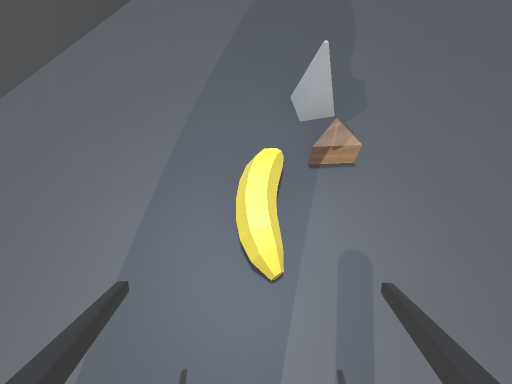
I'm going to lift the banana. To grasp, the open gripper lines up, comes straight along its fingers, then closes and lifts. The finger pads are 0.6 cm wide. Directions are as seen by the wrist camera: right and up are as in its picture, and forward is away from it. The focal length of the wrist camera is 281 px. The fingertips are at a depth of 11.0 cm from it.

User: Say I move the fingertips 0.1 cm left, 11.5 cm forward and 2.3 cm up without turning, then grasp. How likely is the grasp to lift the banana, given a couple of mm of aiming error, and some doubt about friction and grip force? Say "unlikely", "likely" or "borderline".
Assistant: borderline

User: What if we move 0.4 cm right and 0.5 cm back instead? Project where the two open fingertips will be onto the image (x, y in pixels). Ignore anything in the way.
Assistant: (132, 290) and (396, 292)

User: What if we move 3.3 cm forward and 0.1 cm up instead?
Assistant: (158, 262) and (352, 263)

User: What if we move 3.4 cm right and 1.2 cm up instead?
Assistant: (215, 255) and (467, 257)

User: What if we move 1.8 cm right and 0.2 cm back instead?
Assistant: (172, 287) and (430, 289)

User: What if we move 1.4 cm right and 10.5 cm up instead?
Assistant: (165, 17) and (417, 19)

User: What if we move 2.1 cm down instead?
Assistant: (128, 339) and (381, 340)

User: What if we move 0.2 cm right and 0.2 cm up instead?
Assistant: (132, 280) and (385, 282)

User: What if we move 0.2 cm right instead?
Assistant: (134, 286) and (386, 287)
